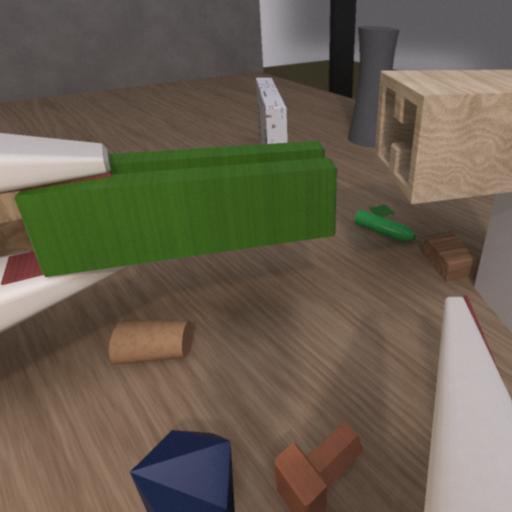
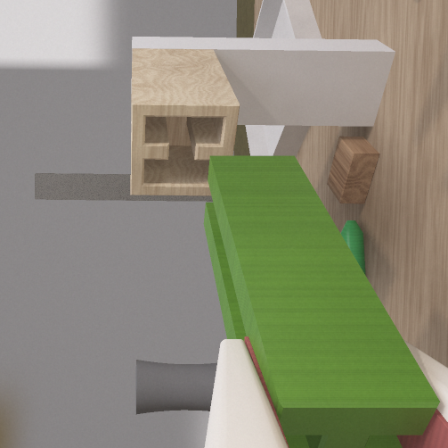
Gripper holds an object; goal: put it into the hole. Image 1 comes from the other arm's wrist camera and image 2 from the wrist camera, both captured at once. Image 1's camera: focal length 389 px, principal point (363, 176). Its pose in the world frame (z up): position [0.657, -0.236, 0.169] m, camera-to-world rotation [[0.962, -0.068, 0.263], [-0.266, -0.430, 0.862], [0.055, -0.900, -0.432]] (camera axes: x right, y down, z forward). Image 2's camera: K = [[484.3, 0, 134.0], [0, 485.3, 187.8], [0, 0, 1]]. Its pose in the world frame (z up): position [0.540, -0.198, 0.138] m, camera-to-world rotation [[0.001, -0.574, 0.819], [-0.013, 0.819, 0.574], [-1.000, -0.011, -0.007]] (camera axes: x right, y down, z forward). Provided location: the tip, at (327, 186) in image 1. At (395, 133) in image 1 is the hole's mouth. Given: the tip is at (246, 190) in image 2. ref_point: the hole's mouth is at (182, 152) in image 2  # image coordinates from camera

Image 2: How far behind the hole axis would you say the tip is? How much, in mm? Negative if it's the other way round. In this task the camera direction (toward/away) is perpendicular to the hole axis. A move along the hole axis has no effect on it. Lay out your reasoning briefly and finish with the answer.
Image 2: tip at (246, 190), hole at (182, 152)
Image 1: tip at (327, 186), hole at (395, 133)
Let g be the gap along the axis, d the offset away from image 2's camera, and s the offset to the right in image 2
s ≈ 20.0 mm
In image 2 it looks 17.6 mm out along the axis: 0.47 g + 0.88 d - 0.09 s = 17.6
In image 1 it looks 28.7 mm out along the axis: 0.92 g + 0.39 d + 0.01 s = 28.7
Solving: g = 28.0 mm, d = 7.1 mm
Answer: 7.1
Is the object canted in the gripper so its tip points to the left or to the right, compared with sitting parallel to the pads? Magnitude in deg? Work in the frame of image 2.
0°
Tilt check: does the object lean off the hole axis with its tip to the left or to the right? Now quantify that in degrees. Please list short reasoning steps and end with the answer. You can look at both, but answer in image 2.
Tip at (246, 190)
50 mm back along its center line: (282, 286)
If it were straight, that would be at (282, 286)
The difference has a component of 0.0 px to the left
At about 3.7 px/mm, that's 0.0 / 3.7 = 0.0 mm
Its tail end leans asin(0.0 / 50) = 0° that way
Answer: 0°
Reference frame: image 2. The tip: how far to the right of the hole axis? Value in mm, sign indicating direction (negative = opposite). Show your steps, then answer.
Tip at (246, 190), hole at (182, 152)
Gap along the axis ≈ 27.8 mm
Pushed straight in, it lands at (233, 154)
Its miss has a component of 49.0 px to the right
Scale that way ≈ 2.45 px/mm
Offset = 49.0 / 2.45 = 20.0 mm
Answer: 20.0
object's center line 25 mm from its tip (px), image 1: (264, 192)
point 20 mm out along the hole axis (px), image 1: (347, 136)
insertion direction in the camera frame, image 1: [0.95, -0.09, 0.31]
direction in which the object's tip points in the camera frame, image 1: [0.95, -0.09, 0.31]
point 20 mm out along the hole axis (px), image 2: (186, 177)
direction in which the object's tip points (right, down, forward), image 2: [0.00, -0.53, 0.85]
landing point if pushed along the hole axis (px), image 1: (390, 179)
